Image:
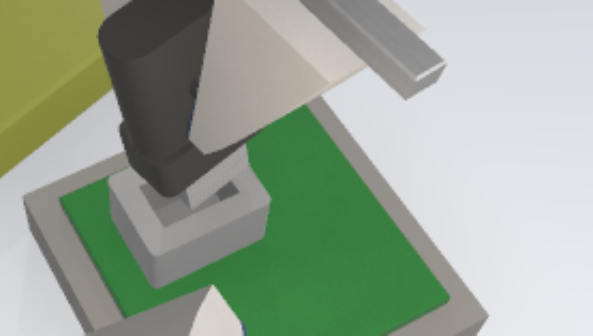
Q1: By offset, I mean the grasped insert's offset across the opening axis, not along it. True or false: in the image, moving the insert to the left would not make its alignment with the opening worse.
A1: True
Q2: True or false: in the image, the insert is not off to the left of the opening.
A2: True
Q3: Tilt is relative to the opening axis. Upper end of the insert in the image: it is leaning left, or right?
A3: left
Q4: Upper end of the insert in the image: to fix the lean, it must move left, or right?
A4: right
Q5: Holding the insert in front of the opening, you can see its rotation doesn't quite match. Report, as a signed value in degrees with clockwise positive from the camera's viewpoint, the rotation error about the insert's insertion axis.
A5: -11 degrees
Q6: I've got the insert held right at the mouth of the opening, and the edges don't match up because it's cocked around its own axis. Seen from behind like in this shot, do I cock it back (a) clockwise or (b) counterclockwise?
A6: a
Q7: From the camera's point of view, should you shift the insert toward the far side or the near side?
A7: The near side
